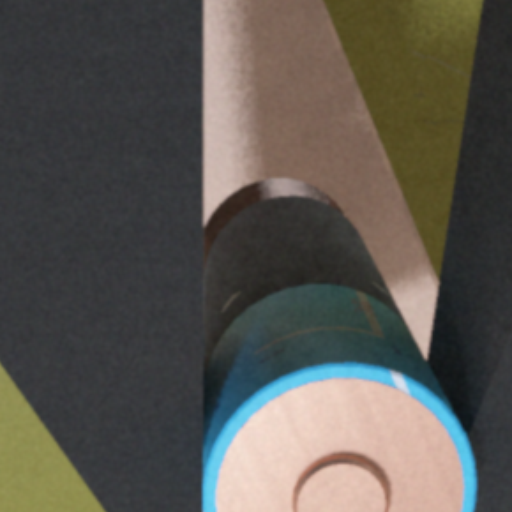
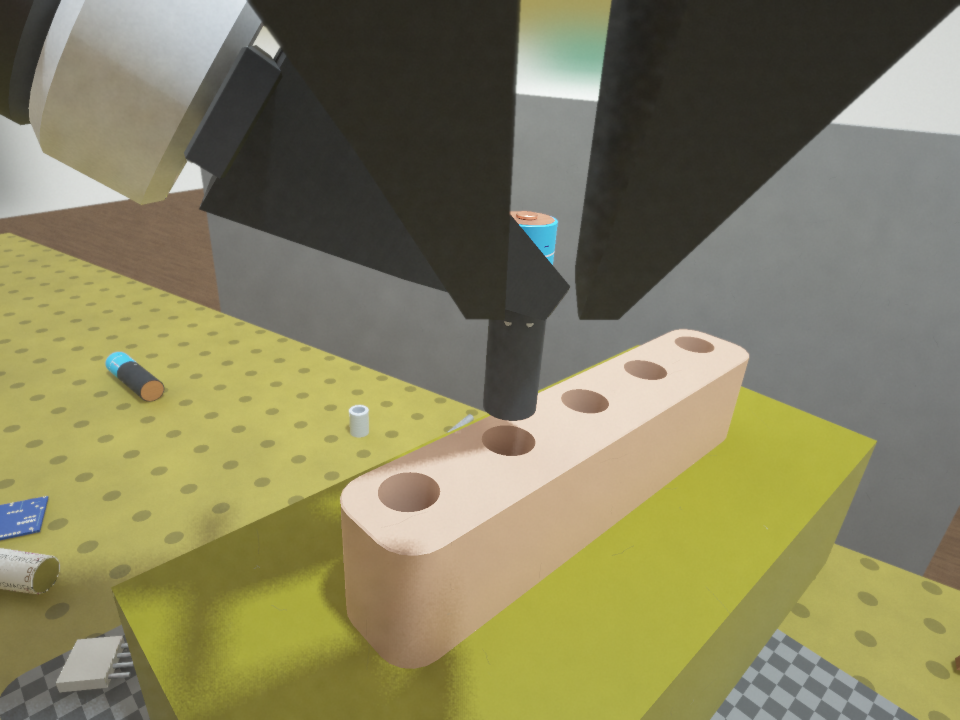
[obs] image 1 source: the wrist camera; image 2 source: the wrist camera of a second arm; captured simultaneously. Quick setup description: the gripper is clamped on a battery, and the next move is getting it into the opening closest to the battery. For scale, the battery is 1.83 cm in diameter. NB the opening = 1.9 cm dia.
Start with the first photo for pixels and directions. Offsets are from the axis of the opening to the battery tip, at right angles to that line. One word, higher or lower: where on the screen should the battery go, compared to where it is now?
lower
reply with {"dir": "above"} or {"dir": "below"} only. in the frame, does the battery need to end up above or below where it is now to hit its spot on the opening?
{"dir": "below"}
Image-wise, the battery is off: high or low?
High
